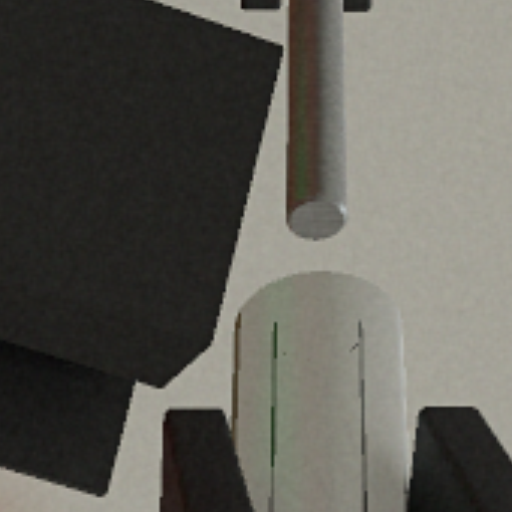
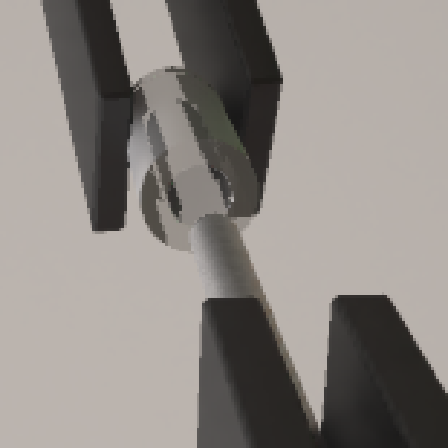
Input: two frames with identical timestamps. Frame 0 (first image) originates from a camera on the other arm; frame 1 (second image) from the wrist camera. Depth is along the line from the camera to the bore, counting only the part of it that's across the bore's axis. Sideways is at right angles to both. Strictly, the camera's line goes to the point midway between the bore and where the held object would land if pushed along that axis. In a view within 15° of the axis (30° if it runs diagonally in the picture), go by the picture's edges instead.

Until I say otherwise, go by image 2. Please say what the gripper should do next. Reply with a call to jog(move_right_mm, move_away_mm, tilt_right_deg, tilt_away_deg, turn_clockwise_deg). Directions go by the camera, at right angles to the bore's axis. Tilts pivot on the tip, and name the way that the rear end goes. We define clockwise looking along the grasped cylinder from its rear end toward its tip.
jog(0.0, 0.0, 0, 0, 0)
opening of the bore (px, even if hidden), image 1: (317, 330)
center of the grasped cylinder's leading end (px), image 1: (316, 220)
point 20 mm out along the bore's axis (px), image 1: (316, 151)
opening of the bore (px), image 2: (199, 196)
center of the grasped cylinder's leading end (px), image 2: (213, 235)
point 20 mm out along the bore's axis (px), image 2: (224, 266)
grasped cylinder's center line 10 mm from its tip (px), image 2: (227, 273)
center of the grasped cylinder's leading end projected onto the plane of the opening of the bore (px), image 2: (199, 196)
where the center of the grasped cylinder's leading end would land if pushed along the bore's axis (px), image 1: (317, 330)
